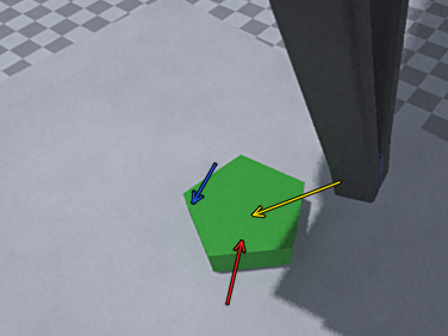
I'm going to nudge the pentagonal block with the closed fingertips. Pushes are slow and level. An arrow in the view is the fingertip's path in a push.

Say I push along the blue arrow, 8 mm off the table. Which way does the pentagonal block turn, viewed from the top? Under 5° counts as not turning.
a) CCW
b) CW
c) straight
a
